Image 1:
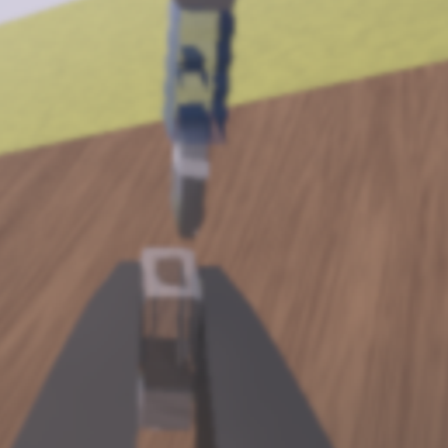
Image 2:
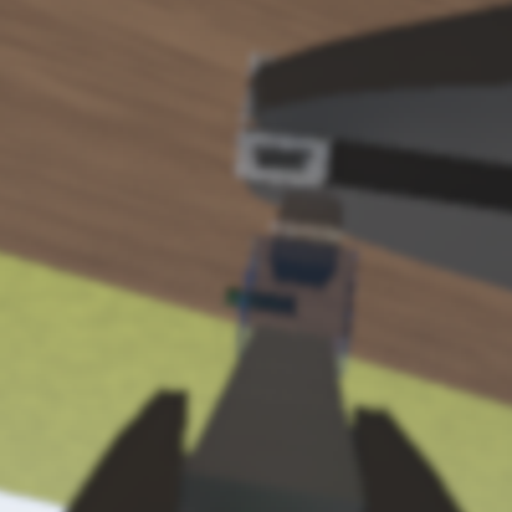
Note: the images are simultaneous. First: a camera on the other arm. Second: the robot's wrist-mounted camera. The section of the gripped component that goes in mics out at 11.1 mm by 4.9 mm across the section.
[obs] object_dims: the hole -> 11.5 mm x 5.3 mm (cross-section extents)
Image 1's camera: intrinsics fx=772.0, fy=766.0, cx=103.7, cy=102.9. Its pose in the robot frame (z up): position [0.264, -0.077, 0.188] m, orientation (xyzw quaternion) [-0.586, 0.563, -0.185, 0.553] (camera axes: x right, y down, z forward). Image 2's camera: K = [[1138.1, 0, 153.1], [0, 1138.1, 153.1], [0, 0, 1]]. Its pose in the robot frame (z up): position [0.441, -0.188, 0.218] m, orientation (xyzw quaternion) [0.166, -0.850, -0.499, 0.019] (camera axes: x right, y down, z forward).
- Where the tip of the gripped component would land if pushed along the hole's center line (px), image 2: [314, 158]
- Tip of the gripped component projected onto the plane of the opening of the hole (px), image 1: [180, 288]
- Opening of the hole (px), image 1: [170, 269]
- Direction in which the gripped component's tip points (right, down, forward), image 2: [0.19, -0.54, 0.82]
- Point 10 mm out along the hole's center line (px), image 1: [173, 223]

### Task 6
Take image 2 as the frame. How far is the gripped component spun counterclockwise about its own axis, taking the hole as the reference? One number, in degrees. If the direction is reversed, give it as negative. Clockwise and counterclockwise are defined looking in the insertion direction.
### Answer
1
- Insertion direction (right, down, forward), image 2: [0.14, -0.55, 0.82]
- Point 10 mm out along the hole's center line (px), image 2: [278, 191]

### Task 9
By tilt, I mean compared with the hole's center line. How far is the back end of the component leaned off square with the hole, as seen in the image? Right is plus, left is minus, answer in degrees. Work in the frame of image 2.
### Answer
-3°

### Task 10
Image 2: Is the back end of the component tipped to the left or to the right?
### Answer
left
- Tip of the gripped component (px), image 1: [184, 233]
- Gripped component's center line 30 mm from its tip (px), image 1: [196, 70]
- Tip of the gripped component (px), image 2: [313, 193]
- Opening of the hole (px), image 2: [281, 160]
